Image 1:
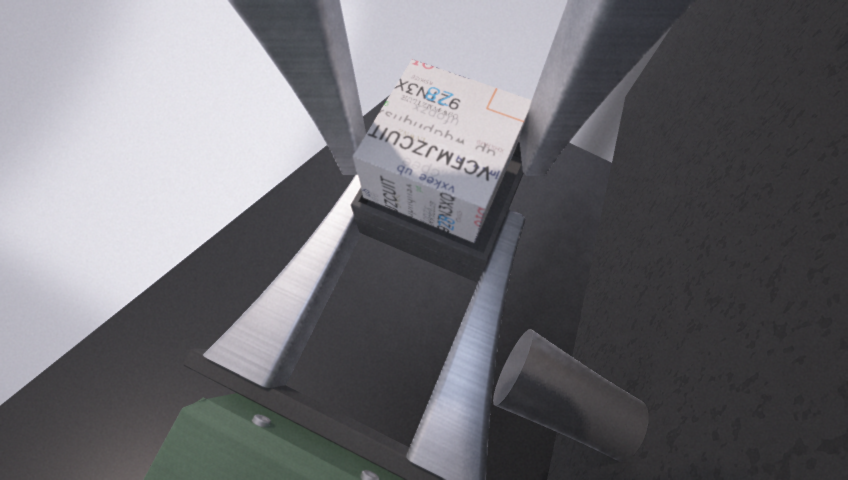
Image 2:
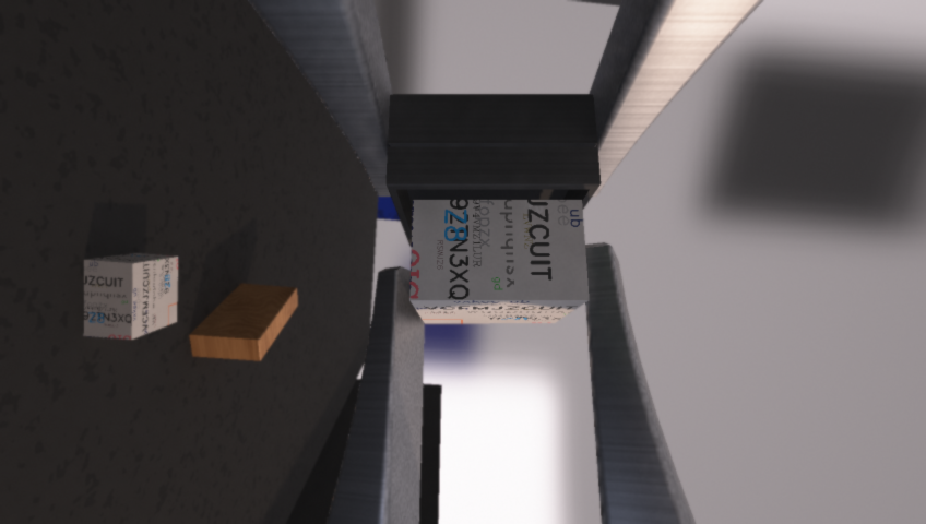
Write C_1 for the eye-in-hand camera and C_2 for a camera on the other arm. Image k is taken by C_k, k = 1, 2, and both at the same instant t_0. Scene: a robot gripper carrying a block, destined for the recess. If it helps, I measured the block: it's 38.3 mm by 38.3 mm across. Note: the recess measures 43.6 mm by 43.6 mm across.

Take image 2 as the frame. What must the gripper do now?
It's lined up and straight, so guide it straight in.

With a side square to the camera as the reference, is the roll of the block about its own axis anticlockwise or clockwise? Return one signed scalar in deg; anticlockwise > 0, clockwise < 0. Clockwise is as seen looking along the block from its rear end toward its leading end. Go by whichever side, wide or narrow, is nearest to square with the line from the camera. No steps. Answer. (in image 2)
-3.9

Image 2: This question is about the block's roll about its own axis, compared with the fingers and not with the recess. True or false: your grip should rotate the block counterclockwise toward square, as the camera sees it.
True

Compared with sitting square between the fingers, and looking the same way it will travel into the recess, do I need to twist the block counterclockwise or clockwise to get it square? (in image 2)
counterclockwise

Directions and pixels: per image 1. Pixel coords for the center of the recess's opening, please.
(446, 172)

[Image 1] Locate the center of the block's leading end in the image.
(441, 171)

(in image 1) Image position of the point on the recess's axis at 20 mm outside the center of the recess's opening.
(450, 135)

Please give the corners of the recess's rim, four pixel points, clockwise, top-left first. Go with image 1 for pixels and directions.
(414, 103), (528, 145), (483, 253), (358, 201)

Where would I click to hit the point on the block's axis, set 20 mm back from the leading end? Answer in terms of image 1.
(445, 134)

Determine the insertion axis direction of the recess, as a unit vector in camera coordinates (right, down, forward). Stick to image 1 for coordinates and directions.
[-0.01, 0.39, 0.92]

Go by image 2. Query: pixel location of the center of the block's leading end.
(492, 227)

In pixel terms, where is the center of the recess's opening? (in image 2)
(487, 222)

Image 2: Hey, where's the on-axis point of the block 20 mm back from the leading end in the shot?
(493, 301)

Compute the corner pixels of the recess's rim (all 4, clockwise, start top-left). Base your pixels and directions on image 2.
(395, 189), (590, 189), (552, 245), (415, 245)

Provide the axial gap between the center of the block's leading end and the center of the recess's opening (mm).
2.0 mm

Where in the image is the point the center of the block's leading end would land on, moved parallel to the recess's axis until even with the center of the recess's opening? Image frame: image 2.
(492, 220)

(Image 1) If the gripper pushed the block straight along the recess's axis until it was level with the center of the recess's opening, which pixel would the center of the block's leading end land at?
(441, 175)

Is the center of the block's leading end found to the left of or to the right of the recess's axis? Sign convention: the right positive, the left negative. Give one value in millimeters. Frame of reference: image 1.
-1.5
